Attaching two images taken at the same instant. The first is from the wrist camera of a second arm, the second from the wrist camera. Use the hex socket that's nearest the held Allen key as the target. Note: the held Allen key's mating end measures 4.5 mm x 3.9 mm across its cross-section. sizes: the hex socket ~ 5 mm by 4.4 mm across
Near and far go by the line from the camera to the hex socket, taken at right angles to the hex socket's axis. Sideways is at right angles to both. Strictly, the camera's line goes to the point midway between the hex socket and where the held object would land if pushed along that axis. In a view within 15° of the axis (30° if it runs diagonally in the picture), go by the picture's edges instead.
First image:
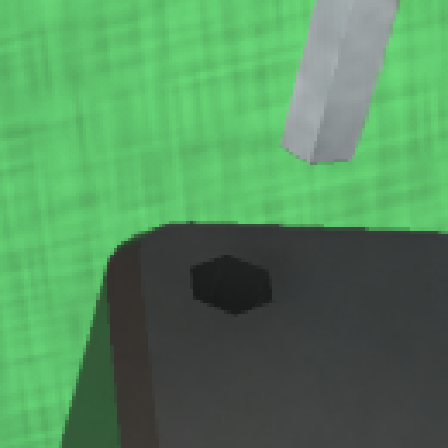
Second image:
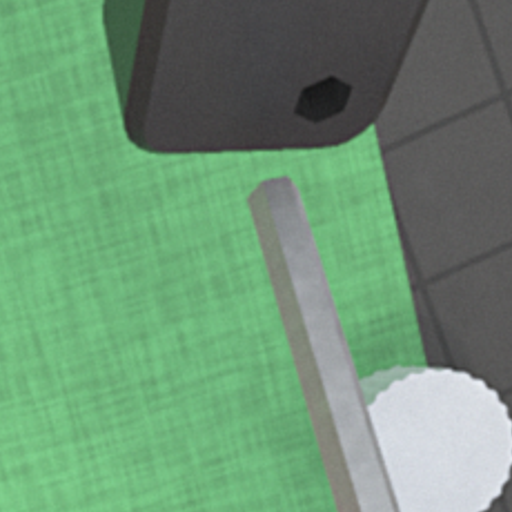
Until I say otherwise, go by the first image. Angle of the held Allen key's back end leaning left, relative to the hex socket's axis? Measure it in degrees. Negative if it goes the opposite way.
+4
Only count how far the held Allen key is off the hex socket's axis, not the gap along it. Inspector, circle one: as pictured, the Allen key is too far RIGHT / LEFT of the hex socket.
Right
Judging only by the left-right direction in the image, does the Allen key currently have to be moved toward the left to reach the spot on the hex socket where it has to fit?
Yes
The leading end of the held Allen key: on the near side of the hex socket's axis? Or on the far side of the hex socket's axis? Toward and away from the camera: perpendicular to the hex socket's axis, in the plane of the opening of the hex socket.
Far side
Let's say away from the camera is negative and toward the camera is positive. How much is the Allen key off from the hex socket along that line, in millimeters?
-6.4 mm
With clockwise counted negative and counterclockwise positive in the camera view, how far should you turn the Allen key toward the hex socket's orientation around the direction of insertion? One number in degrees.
+22°
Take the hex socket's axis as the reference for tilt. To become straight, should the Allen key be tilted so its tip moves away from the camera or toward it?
It should be tilted so its tip moves away from the camera.
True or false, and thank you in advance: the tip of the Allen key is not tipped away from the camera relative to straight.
True
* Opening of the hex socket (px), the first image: (231, 284)
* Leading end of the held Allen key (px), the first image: (319, 146)
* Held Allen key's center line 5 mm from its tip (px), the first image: (344, 54)
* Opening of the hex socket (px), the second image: (323, 100)
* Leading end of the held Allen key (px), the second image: (271, 191)
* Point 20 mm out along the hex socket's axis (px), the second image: (381, 279)
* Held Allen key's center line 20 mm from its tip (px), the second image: (330, 386)
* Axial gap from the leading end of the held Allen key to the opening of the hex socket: 4.7 mm
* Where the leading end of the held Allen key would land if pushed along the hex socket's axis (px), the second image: (260, 152)
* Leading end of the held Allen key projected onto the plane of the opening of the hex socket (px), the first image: (292, 222)
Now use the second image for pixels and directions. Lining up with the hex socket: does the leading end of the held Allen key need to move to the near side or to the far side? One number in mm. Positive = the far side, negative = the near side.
-3.1
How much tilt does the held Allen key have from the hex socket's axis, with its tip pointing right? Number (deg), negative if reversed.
-1
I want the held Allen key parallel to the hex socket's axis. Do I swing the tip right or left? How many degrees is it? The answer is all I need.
1° right
